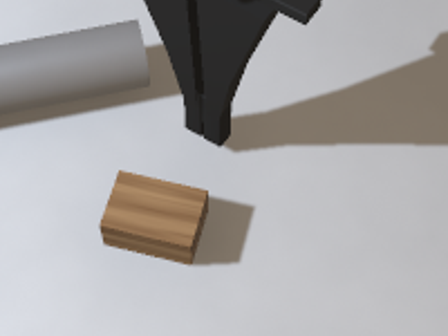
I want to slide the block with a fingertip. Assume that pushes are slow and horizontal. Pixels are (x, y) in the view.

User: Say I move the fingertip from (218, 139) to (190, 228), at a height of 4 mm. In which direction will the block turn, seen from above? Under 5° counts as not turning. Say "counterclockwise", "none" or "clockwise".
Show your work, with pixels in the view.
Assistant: In the view, it goes mostly down.
The center of mass is at (155, 217). Projected to the push's height, it's at (156, 223).
The push's line passes right of the center of mass.
Pushing down, right of the center of mass, turns it clockwise.
Answer: clockwise
